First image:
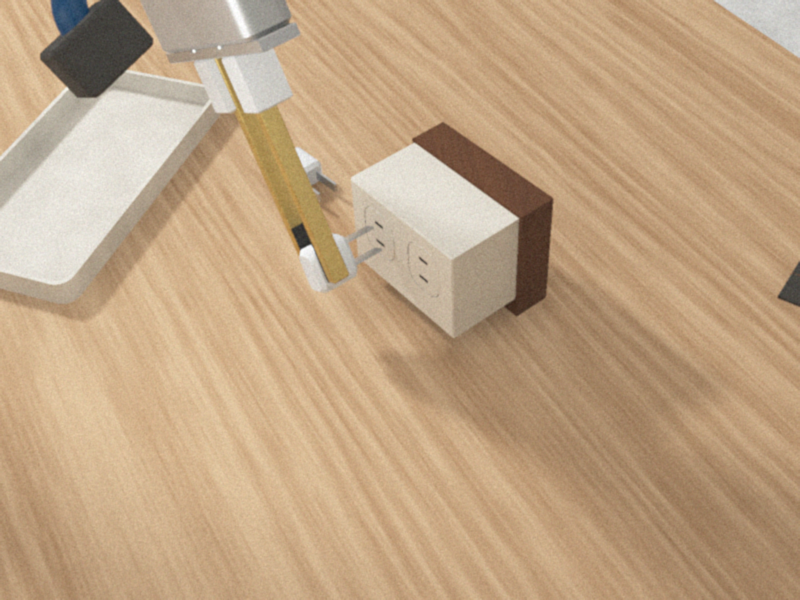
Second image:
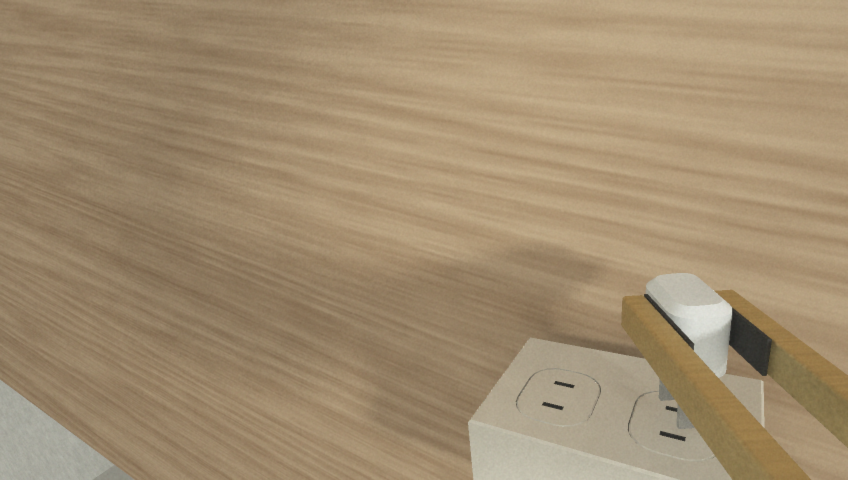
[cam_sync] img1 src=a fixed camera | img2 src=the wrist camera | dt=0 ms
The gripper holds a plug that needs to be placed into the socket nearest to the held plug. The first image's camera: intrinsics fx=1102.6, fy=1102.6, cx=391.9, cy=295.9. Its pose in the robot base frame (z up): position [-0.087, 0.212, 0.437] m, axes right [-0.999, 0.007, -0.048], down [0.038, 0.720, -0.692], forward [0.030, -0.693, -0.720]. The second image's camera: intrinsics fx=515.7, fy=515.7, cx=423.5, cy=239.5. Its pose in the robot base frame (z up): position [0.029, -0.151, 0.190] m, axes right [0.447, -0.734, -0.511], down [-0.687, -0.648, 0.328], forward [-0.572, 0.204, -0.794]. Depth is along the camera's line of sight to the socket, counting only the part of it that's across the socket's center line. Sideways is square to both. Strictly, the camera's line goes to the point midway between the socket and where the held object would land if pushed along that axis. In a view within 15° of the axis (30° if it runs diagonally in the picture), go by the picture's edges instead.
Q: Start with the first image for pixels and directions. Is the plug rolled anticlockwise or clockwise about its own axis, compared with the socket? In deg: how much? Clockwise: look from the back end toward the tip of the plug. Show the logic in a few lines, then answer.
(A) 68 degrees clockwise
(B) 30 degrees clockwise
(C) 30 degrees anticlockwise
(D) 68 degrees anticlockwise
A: Across its tip, its midline runs from [370, 225] to [379, 250]
Matched to the socket, that would run from [374, 227] to [375, 247]
So it's rolled about 30° anticlockwise
=> C
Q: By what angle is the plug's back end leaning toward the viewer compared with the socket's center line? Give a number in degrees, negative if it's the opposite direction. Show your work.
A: Tip at [375, 237]
30 mm back along its center line: [328, 263]
If it were straight, that would be at [328, 264]
The difference has a component of 0.4 px toward the viewer
At about 0.74 px/mm, that's 0.4 / 0.74 = 0.5 mm
Its back end leans asin(0.5 / 30) = 1° that way, so its tip points away from the viewer
=> 1
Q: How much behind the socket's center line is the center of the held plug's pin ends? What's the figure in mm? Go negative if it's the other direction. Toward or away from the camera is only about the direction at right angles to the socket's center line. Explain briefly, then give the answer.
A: The first image: tip at [375, 237], socket at [379, 234]
The second image: tip at [678, 413], socket at [675, 422]
Let g be the gap along the axis, d the offset away from the first image's camera, and s the offset downward in the first image
s ≈ 0.5 mm
In the first image it looks 3.0 mm out along the axis: 0.91 g + 0.43 d = 3.0
In the second image it looks 0.8 mm across the axis (right is positive): 0.72 d - 0.7 s = 0.8
Solving: g = 2.5 mm, d = 1.6 mm
=> 1.6
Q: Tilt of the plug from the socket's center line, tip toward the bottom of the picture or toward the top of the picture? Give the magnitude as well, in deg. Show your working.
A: Tip at [375, 237]
30 mm back along its center line: [328, 263]
If it were straight, that would be at [328, 264]
The difference has a component of 1.2 px toward the top of the picture
At about 1.96 px/mm, that's 1.2 / 1.96 = 0.6 mm
Its back end leans asin(0.6 / 30) = 1° that way, so its tip points toward the bottom of the picture
=> down, 1 degree
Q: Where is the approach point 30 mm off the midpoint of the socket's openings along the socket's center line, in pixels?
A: [333, 260]
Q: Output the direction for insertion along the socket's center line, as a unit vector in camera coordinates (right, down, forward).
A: [0.78, -0.48, 0.41]
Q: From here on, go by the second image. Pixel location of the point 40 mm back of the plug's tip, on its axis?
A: [686, 294]
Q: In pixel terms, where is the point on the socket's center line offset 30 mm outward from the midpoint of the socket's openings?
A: [680, 334]
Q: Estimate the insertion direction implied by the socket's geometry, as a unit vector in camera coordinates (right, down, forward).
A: [0.11, 0.94, 0.32]
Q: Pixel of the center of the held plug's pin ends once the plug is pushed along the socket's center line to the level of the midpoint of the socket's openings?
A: [678, 420]
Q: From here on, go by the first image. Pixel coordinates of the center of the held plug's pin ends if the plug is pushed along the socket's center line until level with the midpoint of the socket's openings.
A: [379, 235]
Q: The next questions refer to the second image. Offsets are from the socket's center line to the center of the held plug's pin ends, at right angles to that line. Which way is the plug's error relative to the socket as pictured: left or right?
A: Right
